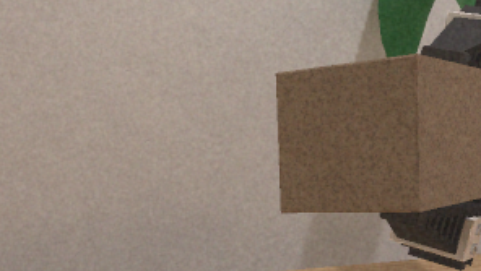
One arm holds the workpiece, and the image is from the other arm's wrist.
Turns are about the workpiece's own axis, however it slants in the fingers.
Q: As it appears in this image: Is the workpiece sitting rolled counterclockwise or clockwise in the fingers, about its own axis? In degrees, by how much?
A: 16° counterclockwise
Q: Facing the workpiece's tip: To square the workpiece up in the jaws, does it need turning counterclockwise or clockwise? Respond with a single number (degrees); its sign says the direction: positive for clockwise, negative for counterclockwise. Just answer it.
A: 16
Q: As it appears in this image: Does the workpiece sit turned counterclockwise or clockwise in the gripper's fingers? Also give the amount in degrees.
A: 16° counterclockwise
